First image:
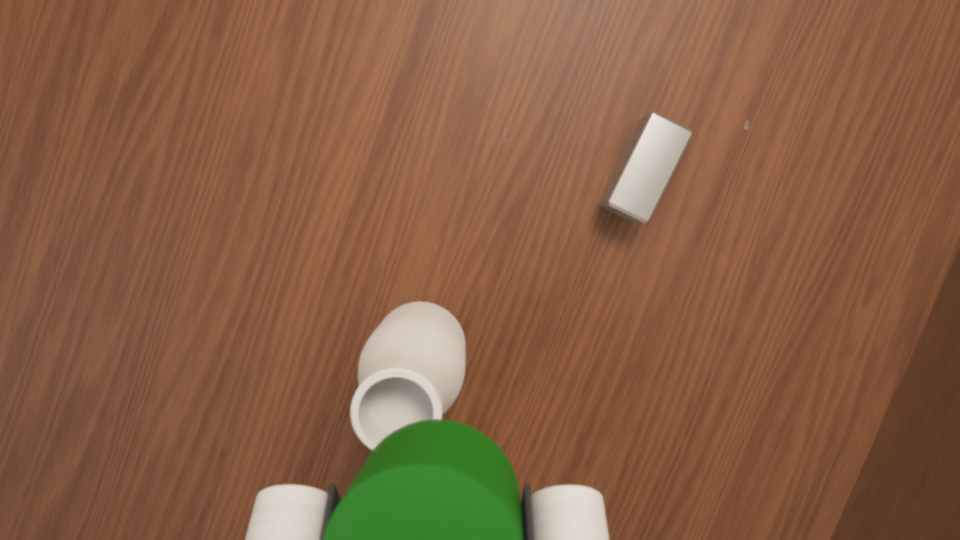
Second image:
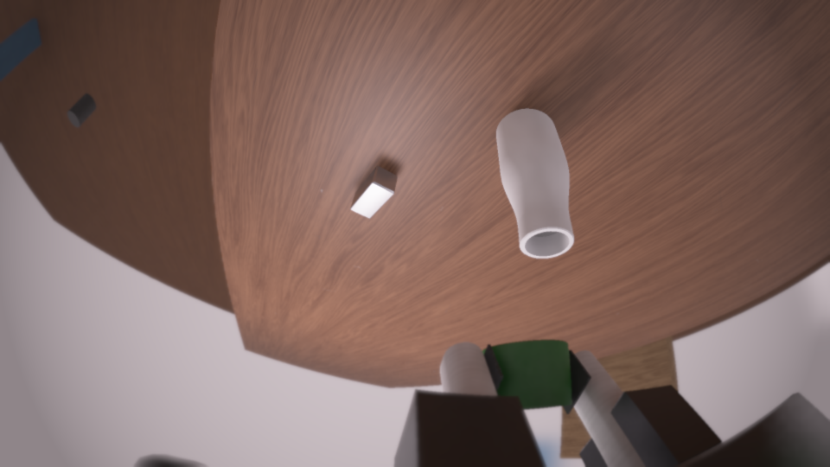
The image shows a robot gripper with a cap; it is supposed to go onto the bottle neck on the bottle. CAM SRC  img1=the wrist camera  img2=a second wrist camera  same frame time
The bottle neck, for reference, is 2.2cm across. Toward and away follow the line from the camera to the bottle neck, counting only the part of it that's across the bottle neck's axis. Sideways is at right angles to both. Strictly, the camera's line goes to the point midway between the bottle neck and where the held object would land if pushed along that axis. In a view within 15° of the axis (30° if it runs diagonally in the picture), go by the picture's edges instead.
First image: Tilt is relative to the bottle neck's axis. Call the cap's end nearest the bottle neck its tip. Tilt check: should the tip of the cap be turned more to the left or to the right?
left

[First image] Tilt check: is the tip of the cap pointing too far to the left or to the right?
right
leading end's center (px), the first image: (438, 499)
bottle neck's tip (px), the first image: (396, 413)
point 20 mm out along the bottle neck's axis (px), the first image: (383, 447)
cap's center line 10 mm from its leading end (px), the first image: (430, 529)
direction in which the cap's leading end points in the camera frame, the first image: [0.03, -0.05, 1.00]
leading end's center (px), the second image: (525, 348)
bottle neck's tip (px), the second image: (547, 244)
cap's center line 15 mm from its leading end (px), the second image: (526, 395)
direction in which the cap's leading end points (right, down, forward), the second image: [0.06, -0.85, 0.52]
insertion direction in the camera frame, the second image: [0.12, -0.82, 0.56]
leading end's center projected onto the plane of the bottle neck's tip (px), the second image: (519, 239)
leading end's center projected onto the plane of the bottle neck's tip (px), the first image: (447, 413)

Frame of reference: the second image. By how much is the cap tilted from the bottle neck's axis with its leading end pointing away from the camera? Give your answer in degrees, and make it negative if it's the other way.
-4

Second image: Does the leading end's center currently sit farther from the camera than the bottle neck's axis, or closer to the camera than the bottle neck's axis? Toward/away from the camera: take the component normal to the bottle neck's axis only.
closer

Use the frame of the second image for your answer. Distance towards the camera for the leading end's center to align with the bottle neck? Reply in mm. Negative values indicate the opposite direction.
-6.3
